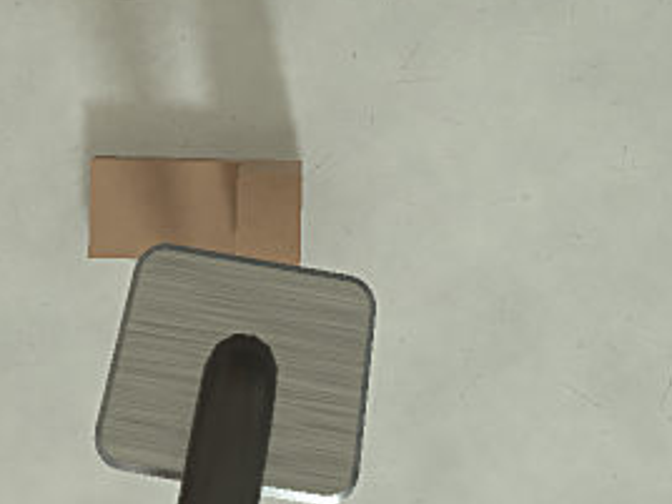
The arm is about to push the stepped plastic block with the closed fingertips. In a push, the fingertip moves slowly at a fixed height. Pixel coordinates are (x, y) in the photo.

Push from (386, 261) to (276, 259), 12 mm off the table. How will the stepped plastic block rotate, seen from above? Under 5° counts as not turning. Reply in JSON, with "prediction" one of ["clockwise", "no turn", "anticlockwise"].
{"prediction": "clockwise"}

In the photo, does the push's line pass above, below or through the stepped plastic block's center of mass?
Below it

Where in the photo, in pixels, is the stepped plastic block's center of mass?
(226, 212)
